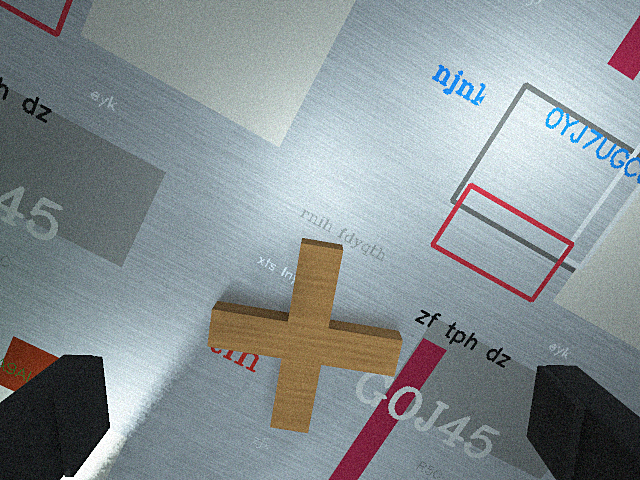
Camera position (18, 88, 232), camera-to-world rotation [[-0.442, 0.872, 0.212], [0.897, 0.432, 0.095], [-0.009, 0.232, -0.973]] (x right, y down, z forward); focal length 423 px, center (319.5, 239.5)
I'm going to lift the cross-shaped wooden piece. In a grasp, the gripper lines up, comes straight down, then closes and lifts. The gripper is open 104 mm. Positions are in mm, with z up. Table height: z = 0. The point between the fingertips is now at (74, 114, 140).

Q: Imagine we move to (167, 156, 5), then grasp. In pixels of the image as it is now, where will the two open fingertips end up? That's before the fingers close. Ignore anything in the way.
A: (230, 412) and (400, 415)

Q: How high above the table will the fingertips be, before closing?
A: 5 mm

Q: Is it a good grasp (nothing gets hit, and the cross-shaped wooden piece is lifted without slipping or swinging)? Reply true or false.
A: true

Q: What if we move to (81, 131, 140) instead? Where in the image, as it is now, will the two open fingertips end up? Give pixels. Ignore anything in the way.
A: (160, 438) and (571, 448)

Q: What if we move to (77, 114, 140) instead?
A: (102, 403) and (523, 412)

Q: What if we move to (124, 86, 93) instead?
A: (53, 394) and (332, 400)
